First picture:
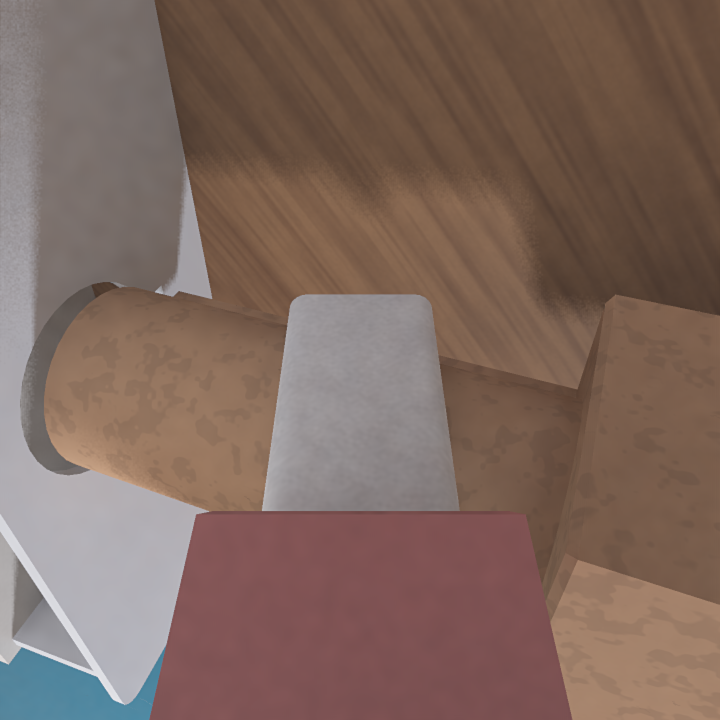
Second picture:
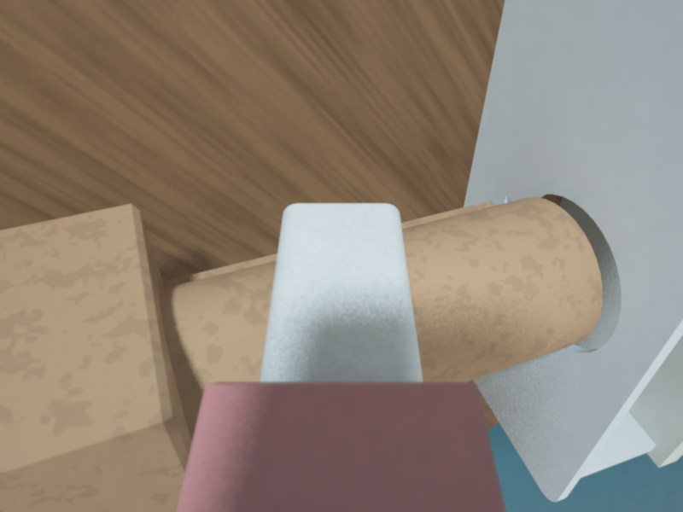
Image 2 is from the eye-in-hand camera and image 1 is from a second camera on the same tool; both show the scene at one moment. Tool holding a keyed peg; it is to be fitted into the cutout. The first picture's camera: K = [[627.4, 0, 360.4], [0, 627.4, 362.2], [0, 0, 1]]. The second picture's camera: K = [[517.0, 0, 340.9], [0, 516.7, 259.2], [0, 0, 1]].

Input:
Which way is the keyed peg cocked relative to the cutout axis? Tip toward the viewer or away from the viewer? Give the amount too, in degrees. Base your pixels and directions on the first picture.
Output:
Away, 1 deg

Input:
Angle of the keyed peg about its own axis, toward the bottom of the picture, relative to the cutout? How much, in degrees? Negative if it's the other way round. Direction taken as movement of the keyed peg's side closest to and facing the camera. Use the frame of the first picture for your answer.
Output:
+1

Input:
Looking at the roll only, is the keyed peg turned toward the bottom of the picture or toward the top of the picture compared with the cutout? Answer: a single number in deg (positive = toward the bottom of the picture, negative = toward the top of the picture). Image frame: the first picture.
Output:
+1

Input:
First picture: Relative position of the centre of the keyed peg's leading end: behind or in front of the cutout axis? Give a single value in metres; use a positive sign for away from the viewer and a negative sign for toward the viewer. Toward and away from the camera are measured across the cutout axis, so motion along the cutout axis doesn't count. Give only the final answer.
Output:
+0.0010

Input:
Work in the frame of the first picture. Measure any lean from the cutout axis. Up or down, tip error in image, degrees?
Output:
Up 2°

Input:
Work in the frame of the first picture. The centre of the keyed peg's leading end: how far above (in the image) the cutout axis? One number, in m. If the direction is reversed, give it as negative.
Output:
+0.0011

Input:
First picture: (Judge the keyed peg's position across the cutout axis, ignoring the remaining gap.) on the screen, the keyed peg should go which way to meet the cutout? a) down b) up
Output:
a
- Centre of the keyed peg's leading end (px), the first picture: [115, 376]
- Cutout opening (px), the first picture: [97, 378]
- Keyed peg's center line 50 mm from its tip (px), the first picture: [401, 462]
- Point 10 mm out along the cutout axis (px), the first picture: [150, 392]
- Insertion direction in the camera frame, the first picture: [-0.95, -0.21, 0.24]
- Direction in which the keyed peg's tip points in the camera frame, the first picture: [-0.93, -0.24, 0.27]
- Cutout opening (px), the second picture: [557, 273]
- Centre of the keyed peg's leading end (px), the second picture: [543, 271]
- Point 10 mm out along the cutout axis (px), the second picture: [514, 285]
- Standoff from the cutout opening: 0.0024 m
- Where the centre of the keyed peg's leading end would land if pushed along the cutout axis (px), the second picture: [553, 268]
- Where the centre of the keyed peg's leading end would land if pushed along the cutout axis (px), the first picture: [103, 373]
